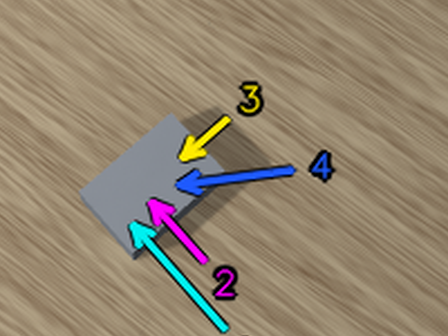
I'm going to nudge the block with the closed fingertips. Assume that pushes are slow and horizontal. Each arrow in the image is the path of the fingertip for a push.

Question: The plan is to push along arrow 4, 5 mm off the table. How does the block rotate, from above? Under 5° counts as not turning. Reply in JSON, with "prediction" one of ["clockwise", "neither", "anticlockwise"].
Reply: {"prediction": "neither"}
